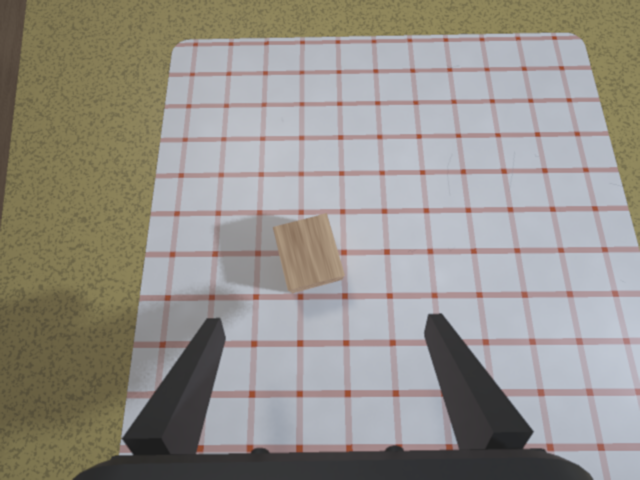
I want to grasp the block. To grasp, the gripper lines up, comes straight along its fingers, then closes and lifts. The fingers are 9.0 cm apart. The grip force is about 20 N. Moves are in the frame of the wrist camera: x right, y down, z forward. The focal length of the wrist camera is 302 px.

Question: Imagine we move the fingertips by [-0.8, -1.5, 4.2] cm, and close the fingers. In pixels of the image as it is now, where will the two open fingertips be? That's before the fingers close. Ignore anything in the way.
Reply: [232, 281] and [386, 277]

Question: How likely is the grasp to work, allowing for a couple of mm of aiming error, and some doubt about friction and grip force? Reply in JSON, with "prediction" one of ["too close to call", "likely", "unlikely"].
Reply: {"prediction": "too close to call"}
